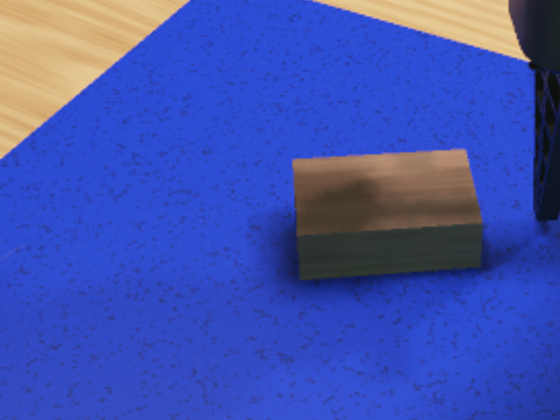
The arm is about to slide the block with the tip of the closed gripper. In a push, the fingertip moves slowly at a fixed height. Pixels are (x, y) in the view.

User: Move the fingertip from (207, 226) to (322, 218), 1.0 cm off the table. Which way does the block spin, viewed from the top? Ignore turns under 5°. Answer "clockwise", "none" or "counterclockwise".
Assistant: none
